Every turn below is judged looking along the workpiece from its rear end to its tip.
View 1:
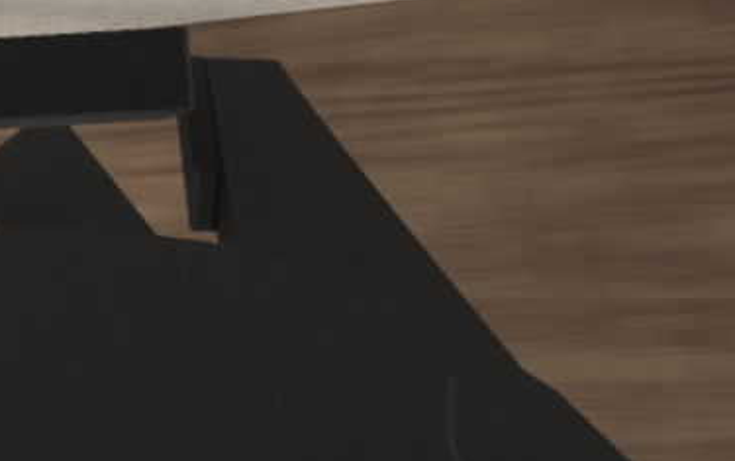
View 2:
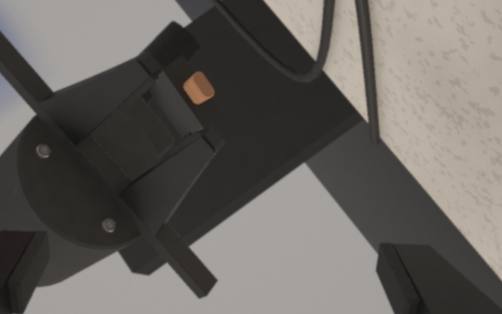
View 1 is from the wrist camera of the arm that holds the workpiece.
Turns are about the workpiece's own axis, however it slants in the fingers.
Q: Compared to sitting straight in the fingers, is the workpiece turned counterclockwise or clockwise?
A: counterclockwise
